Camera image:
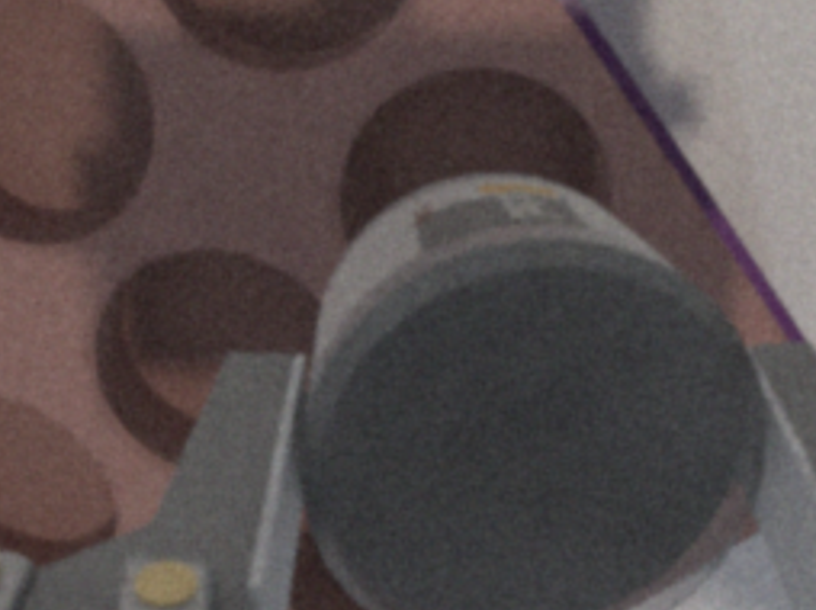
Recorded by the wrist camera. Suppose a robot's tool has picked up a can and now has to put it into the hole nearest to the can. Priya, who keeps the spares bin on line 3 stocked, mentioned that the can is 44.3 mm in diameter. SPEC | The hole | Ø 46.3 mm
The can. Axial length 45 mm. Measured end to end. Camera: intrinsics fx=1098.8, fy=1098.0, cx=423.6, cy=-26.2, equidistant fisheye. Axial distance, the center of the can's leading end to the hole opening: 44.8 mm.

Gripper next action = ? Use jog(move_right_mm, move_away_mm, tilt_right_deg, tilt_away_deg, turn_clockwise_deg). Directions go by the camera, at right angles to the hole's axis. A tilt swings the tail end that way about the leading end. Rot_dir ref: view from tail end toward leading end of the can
jog(0.9, -4.5, -4, 6, 0)

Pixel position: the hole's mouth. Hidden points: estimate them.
x=476, y=204

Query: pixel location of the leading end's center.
x=490, y=337

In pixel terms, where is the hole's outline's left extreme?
x=340, y=224

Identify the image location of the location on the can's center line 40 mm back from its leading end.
x=536, y=457

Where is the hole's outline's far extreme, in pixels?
x=495, y=329

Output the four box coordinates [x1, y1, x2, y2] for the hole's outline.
[338, 69, 613, 330]

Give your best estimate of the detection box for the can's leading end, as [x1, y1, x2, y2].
[333, 186, 641, 478]

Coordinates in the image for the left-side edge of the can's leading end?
x=336, y=362

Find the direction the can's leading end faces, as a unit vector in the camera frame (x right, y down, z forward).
[-0.05, 0.03, 1.00]

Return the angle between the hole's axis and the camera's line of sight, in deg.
17°

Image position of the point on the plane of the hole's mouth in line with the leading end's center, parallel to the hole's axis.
x=475, y=230
